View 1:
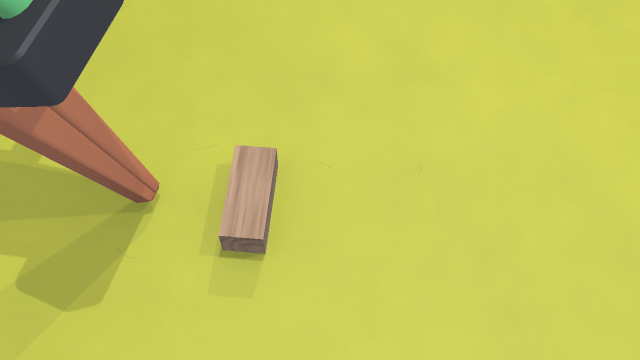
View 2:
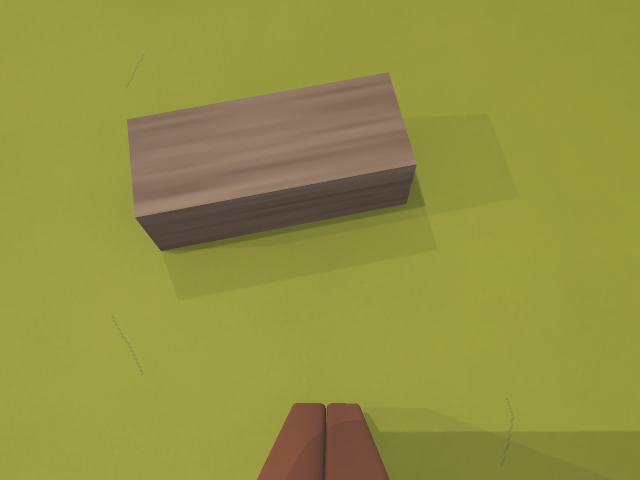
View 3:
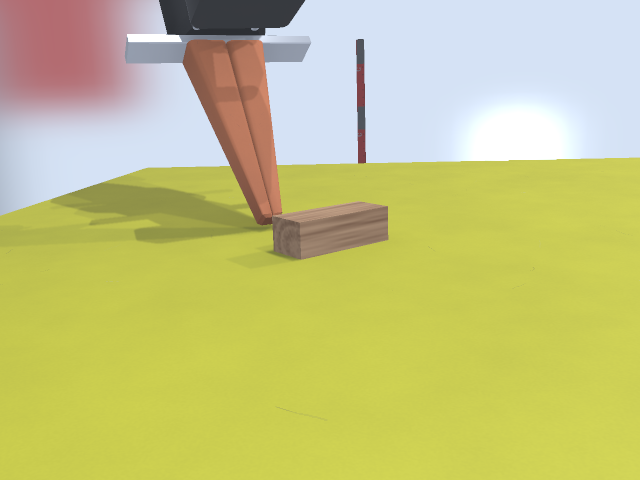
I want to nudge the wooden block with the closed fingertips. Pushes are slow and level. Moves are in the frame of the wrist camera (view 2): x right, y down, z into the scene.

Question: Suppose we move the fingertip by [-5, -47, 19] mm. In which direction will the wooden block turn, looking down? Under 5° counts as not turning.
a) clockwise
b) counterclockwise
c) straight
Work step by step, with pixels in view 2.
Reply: The push goes from [326, 428] to [303, 171].
In view 2, it goes mostly up.
The center of mass is at [272, 163]. Projected to the push's height, it's at [274, 172].
The push's line passes right of the center of mass.
Pushing up, right of the center of mass, turns it counterclockwise.
Answer: b
